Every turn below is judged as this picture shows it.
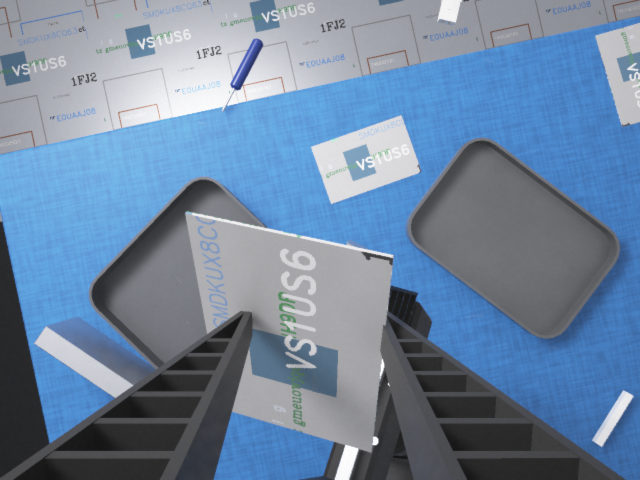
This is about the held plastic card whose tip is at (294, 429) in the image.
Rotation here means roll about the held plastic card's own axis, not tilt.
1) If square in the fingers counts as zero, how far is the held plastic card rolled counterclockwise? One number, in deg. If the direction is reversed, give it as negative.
-18
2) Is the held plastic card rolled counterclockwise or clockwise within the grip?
Clockwise
